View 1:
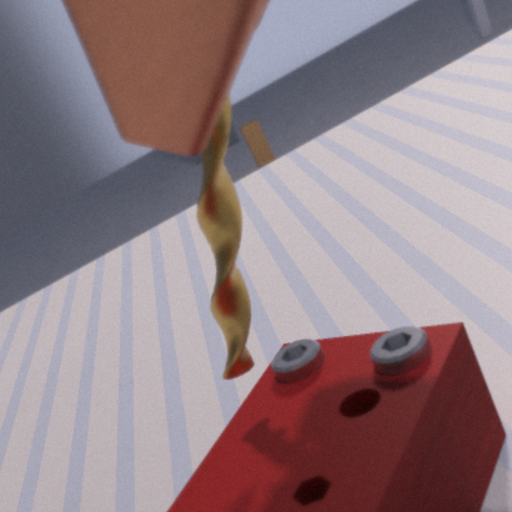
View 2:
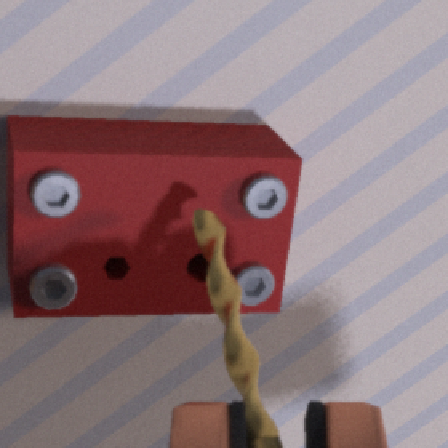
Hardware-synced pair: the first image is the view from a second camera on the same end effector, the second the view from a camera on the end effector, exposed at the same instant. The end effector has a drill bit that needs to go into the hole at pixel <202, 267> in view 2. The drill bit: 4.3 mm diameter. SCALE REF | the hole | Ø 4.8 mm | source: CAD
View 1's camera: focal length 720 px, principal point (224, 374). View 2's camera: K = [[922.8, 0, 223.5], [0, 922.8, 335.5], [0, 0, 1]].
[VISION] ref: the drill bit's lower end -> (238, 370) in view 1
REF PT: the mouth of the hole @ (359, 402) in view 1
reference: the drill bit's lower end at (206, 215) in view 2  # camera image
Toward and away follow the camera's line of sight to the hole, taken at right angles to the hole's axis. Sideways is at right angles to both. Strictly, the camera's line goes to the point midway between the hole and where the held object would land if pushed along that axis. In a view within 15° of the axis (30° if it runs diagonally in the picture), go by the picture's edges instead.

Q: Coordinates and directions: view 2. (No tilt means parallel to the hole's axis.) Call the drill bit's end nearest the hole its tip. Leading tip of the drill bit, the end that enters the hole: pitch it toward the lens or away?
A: Away
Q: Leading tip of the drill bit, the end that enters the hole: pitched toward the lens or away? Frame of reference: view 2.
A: Toward the lens
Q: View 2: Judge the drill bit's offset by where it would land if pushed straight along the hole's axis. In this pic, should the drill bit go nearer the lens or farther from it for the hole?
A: Farther
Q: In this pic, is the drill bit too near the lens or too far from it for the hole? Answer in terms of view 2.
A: Too near
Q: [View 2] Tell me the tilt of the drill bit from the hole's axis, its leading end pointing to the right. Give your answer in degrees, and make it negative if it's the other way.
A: 13
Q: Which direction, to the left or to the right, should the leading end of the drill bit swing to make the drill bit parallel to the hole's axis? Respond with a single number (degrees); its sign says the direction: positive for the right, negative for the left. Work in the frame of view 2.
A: -13
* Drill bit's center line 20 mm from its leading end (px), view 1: (218, 213)
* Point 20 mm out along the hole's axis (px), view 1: (282, 247)
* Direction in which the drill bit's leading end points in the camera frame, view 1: [0.10, 0.73, 0.67]
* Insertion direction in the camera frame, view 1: [0.46, 0.77, 0.44]
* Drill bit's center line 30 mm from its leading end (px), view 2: (251, 398)
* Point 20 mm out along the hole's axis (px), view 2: (237, 330)
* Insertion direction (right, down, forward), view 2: [-0.25, -0.48, 0.84]
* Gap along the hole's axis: 7.7 mm
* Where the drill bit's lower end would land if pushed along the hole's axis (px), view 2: (193, 196)
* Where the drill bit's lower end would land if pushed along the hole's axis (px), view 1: (267, 420)
